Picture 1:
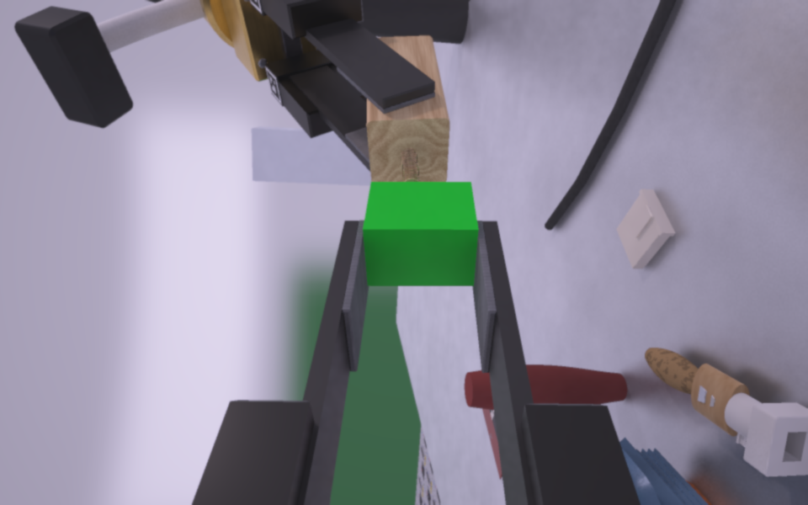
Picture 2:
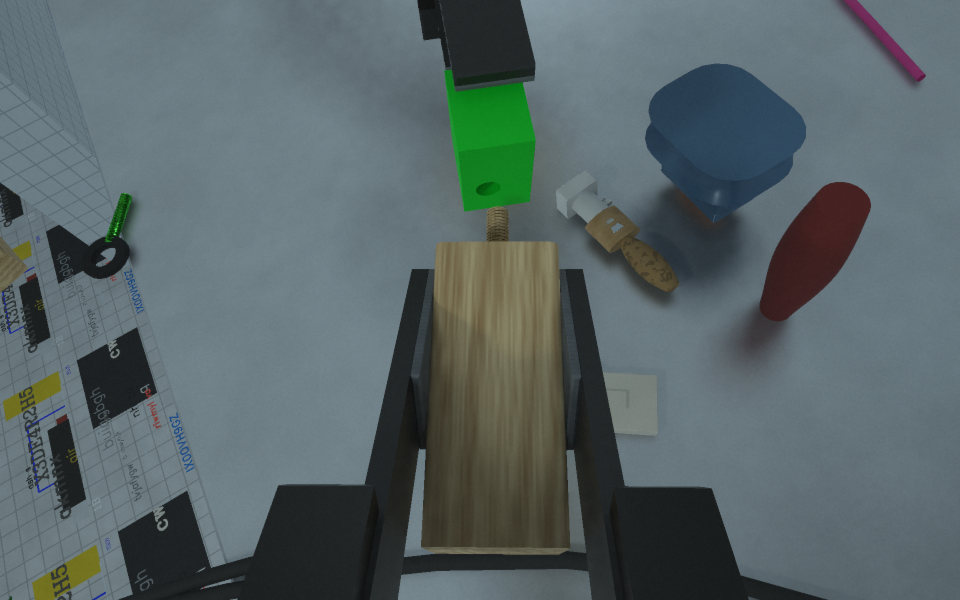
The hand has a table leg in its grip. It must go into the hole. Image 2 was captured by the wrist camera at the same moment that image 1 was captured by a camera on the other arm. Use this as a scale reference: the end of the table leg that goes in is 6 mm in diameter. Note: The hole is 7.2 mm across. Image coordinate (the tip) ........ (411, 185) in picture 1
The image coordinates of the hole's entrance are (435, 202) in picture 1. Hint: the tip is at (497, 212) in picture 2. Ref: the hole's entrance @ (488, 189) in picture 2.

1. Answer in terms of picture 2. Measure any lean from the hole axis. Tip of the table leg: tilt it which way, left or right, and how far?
9° to the left

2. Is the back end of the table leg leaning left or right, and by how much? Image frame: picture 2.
Left, 9°

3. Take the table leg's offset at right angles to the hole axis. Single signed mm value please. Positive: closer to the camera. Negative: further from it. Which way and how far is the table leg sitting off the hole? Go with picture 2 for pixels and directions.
8

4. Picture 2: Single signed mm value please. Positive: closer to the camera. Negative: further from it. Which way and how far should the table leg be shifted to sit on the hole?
-8

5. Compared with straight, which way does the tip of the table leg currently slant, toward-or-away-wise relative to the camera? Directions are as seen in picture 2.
Away from the camera

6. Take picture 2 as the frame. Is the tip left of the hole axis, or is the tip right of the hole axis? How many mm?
Right, 1 mm

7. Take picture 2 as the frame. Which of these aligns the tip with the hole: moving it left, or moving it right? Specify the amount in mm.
Left, 1 mm

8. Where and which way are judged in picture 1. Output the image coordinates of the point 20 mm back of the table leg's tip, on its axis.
(408, 150)

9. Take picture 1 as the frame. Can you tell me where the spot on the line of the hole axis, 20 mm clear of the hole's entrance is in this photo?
(434, 172)

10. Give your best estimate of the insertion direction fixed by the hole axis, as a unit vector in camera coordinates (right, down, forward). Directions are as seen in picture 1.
[-0.02, 0.60, -0.80]

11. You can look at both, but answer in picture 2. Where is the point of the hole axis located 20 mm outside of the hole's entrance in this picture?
(499, 251)

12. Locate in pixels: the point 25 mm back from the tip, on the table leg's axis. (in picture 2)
(497, 296)

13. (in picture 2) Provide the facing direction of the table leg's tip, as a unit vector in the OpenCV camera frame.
[0.01, -0.90, 0.43]

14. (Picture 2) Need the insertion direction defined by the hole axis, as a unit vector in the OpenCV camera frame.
[-0.16, -0.92, 0.36]

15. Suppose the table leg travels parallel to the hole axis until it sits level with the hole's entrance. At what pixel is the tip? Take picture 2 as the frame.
(490, 173)

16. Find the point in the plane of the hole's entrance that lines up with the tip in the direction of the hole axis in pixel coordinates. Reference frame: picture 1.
(411, 204)

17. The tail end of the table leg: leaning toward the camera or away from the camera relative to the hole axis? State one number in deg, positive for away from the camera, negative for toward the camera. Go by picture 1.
-10

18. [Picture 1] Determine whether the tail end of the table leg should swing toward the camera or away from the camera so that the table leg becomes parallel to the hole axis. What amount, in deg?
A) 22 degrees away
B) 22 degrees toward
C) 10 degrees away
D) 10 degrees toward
C

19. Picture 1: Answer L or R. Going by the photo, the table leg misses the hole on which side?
L
